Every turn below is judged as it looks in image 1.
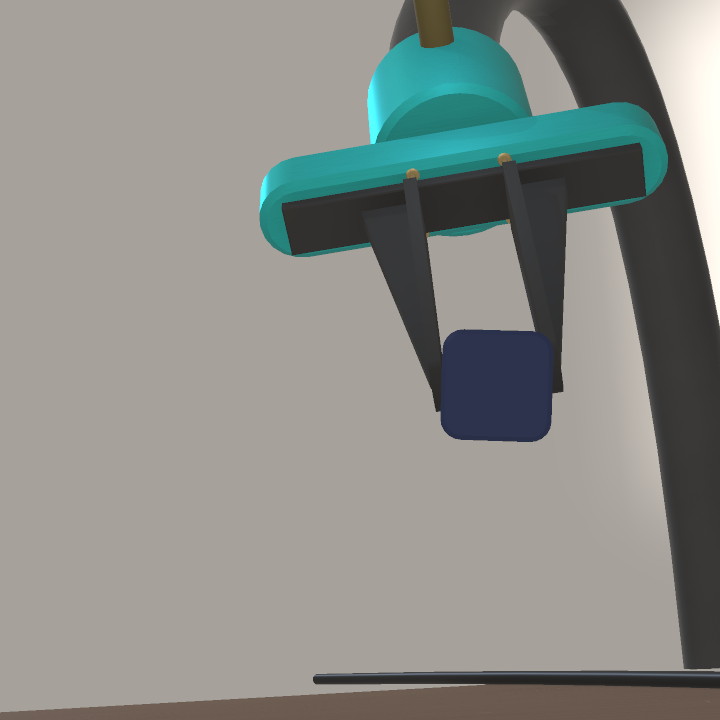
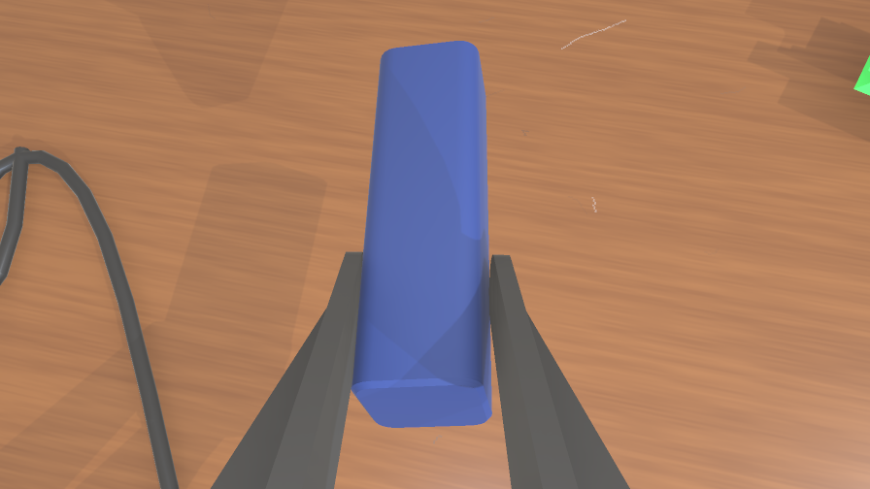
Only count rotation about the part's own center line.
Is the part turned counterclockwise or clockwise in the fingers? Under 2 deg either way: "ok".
Clockwise

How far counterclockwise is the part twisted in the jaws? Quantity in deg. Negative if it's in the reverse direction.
-11

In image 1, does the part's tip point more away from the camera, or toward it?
Toward
